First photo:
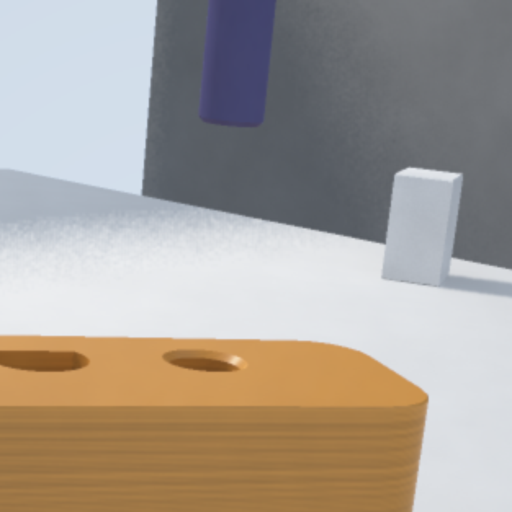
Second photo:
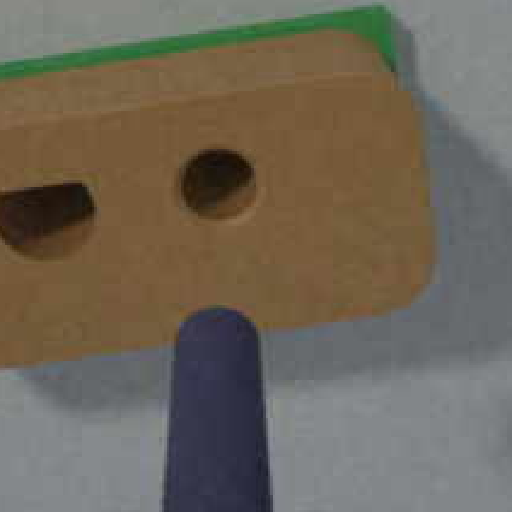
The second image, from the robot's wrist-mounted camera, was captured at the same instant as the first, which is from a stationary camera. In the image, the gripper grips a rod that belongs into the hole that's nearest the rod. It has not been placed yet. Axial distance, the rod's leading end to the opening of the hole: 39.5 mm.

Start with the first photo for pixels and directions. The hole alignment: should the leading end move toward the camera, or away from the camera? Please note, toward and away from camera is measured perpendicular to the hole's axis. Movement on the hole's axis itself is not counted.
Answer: Away
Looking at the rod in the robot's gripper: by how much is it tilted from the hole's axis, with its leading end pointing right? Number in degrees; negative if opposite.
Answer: 0
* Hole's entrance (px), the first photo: (204,360)
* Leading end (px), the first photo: (230,124)
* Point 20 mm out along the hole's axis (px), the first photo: (216,242)
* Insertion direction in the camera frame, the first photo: [-0.10, 0.96, 0.27]
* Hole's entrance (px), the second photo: (219,188)
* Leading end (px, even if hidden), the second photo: (217,341)
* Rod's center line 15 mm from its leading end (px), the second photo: (217,414)
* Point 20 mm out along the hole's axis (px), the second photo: (219,241)
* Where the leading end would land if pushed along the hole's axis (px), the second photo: (217,212)
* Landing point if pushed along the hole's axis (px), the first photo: (207,366)
